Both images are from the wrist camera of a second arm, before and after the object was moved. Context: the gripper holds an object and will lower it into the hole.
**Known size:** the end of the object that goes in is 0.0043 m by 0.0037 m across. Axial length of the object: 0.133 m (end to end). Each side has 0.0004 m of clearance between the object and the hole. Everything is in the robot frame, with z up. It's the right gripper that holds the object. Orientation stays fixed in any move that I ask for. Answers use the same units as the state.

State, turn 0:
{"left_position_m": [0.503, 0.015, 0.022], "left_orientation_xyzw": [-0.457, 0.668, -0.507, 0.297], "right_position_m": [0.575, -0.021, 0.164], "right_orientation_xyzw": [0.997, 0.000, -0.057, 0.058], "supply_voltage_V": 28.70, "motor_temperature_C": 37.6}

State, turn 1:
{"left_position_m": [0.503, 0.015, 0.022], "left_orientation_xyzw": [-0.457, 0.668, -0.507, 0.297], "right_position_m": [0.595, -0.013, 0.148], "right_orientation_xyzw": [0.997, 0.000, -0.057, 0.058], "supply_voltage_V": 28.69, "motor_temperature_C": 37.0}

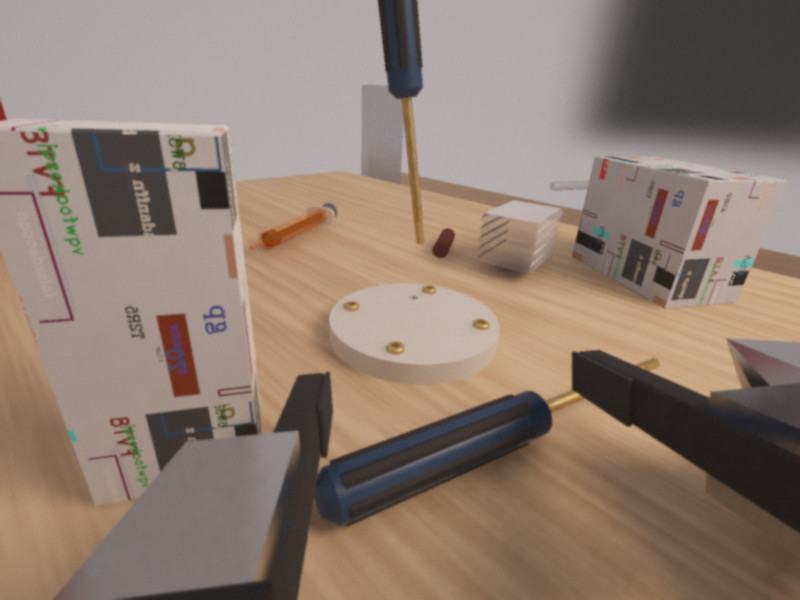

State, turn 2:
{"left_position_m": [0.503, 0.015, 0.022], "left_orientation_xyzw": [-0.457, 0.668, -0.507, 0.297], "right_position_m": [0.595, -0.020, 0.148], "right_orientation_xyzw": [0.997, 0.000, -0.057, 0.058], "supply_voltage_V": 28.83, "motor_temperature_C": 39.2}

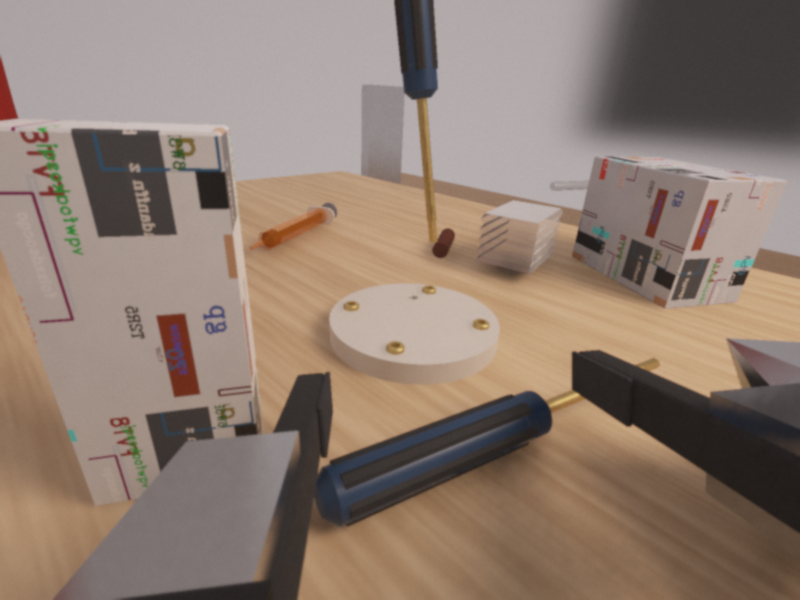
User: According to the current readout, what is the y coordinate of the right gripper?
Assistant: -0.020

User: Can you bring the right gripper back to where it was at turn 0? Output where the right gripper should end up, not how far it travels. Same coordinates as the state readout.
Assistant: [0.575, -0.021, 0.164]
